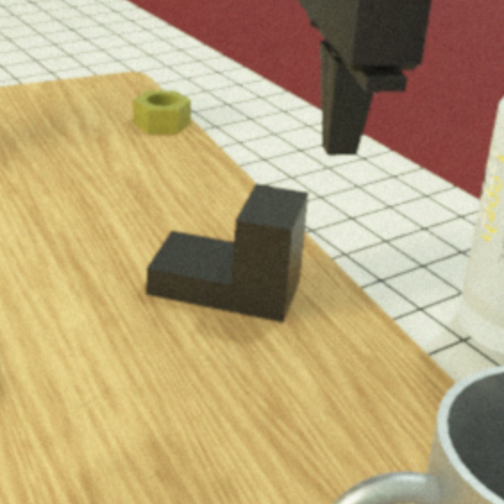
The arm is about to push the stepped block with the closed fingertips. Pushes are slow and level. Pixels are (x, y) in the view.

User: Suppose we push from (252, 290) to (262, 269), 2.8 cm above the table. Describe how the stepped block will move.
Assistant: It slides, and turns counterclockwise by about 15° (seen from above).
